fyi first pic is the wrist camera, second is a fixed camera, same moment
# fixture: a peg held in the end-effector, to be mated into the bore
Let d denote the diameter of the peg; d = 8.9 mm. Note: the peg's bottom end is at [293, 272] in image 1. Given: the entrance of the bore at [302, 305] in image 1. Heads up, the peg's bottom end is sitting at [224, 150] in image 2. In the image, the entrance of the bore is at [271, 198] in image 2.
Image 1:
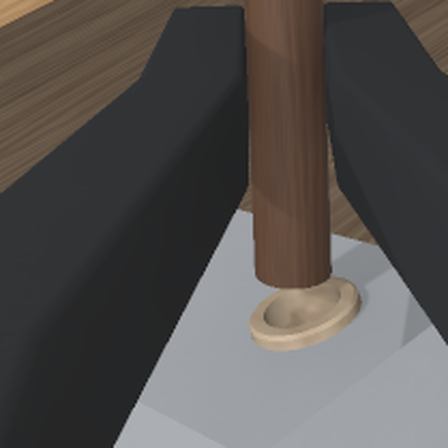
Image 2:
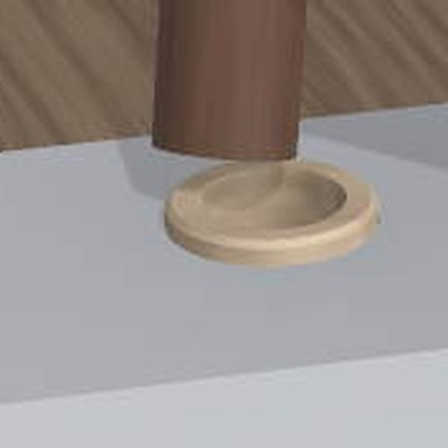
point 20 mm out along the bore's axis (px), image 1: [245, 144]
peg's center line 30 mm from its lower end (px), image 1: [284, 19]
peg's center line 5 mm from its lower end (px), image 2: [229, 66]
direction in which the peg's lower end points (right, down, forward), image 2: [-0.09, 0.95, 0.30]
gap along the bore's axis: 2.7 mm
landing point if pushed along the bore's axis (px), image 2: [226, 191]
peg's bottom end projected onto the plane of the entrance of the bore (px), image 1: [300, 293]

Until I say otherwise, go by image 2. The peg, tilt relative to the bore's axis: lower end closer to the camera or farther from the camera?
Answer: closer

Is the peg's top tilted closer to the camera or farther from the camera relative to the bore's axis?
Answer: farther

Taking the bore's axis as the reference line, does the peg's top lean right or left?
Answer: right

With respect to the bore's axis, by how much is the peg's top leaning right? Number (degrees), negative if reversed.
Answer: 6

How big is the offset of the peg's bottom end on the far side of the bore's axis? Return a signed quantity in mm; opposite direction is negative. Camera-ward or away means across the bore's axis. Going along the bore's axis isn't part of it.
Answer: 1.2
